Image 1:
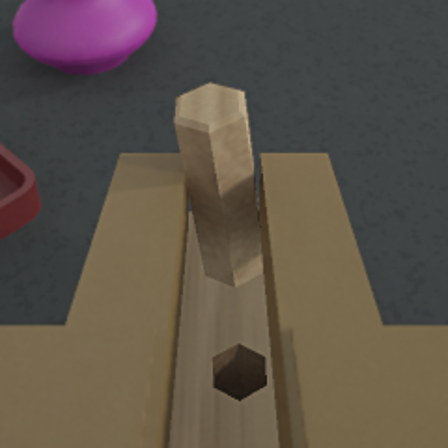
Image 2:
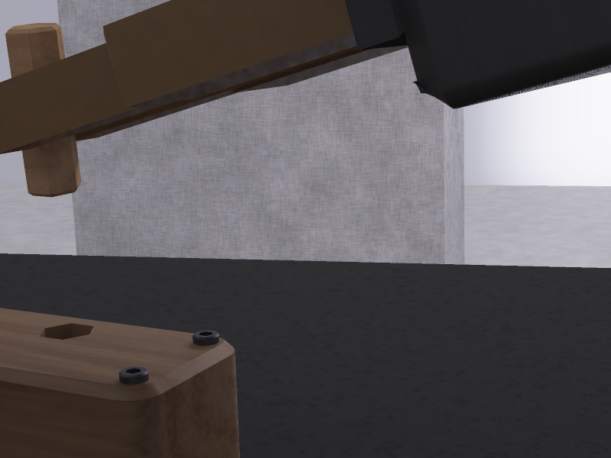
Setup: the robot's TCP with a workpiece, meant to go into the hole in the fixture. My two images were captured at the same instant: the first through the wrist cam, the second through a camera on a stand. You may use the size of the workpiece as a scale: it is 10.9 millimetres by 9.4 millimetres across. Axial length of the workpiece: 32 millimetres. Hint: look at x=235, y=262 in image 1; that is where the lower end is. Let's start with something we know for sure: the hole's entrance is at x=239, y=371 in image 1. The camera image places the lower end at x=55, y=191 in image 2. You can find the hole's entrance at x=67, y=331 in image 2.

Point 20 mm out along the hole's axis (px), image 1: x=236, y=297
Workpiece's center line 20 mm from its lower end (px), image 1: x=220, y=168
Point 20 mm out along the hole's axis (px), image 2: x=59, y=233
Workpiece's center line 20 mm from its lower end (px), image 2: x=41, y=89
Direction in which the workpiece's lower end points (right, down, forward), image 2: [0.07, 0.95, 0.29]
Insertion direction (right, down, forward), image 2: [0.03, 0.98, 0.21]
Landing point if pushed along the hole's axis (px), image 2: x=66, y=331
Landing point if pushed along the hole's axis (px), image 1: x=239, y=370

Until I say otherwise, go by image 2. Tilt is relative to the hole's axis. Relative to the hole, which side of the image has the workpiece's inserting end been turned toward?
Right

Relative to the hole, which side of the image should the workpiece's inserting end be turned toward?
Left

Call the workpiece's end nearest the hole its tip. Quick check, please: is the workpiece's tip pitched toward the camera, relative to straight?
No

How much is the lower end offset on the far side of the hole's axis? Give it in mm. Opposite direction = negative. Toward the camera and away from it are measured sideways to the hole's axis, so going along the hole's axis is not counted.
+0.1

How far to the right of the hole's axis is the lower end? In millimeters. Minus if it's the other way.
-0.1
